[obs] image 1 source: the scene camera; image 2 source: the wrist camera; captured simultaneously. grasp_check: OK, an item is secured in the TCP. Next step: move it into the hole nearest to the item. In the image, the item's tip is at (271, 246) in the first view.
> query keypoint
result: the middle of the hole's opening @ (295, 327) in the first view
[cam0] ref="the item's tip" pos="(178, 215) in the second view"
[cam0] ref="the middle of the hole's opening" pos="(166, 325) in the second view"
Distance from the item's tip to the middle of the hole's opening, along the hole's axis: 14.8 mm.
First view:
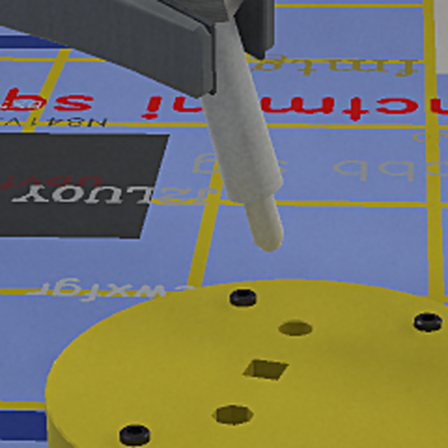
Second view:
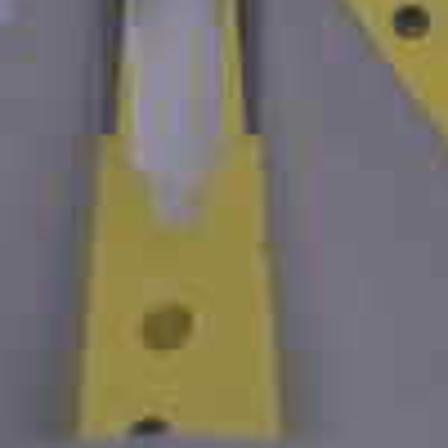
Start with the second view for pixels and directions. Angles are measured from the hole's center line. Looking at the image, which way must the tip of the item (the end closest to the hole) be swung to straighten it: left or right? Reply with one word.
right
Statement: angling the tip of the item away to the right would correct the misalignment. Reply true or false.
true
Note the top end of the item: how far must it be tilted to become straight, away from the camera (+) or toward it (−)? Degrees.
10°
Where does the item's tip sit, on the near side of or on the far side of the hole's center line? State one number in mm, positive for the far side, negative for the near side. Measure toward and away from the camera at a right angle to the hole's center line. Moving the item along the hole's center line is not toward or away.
-1.7
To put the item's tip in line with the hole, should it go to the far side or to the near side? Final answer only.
Far side
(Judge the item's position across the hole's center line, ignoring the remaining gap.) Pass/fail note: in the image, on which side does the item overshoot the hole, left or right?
Right
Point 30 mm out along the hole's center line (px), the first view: (295, 139)
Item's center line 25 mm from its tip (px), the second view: (178, 34)
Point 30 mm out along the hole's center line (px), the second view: (82, 108)
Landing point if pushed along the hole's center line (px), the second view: (216, 319)
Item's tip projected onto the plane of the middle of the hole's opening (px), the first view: (271, 337)
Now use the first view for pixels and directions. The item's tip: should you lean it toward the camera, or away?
toward
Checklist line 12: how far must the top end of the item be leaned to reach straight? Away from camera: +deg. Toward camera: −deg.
7°
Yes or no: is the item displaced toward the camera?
Yes
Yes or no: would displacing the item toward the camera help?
No
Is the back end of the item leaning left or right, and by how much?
Left, 14°
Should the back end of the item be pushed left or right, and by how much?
Right, 14°
